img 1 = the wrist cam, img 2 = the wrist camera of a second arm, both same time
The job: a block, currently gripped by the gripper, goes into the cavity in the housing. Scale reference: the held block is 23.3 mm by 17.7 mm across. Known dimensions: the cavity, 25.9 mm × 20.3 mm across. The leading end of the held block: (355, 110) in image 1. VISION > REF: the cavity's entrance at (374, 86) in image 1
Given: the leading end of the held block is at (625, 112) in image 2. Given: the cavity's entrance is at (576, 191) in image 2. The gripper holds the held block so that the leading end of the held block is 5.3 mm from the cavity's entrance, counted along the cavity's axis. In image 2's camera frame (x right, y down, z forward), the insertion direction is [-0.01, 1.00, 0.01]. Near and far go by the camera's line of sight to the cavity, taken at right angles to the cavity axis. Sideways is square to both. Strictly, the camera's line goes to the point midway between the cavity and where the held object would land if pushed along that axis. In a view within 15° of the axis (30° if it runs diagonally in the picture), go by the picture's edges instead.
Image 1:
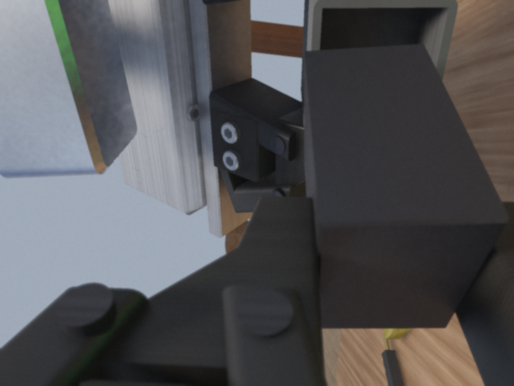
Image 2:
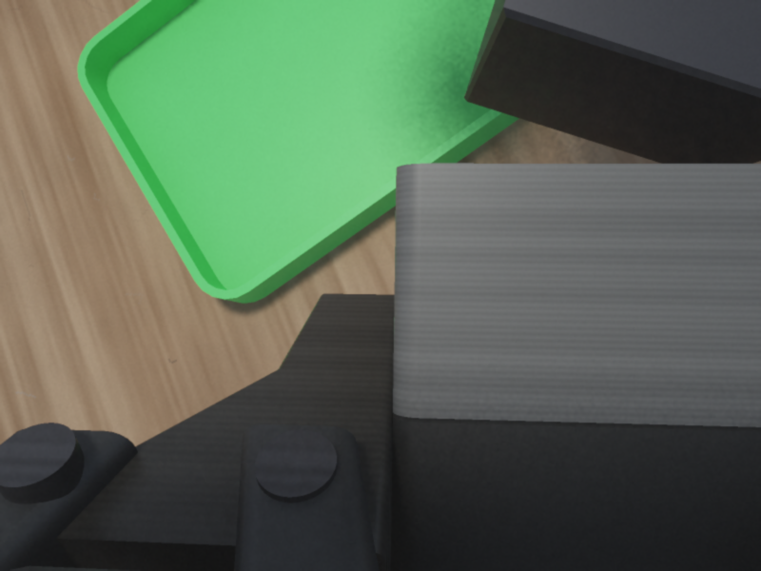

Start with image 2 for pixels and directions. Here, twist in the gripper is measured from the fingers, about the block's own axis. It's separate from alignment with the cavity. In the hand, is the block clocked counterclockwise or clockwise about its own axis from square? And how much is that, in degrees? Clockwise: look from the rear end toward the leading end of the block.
3.0 deg counterclockwise
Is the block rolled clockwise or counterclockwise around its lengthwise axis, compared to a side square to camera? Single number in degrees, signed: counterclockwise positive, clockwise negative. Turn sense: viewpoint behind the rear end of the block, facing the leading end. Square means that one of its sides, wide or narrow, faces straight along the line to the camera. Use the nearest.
16.5
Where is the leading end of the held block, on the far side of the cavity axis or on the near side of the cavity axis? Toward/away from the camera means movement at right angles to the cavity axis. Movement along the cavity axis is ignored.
near side
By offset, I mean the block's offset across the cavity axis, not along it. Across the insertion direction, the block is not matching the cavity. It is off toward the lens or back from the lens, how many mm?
Toward the lens, 2.9 mm.
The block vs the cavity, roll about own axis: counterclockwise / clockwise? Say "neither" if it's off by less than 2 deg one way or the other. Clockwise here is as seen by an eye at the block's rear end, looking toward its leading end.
counterclockwise
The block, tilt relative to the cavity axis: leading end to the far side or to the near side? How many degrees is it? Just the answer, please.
6.3 deg to the near side
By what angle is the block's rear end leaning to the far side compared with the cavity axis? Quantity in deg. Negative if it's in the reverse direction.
6.3
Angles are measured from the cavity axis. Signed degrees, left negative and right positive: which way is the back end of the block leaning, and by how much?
+15.7°
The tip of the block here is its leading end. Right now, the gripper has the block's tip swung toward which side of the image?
Left
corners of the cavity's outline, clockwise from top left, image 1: (322, 8), (448, 7), (418, 153), (313, 151)
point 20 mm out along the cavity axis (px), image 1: (400, 127)
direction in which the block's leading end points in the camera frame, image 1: [0.04, -0.74, 0.68]
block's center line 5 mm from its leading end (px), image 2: (646, 49)
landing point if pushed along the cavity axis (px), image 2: (624, 183)
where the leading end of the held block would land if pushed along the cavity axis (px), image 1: (351, 100)
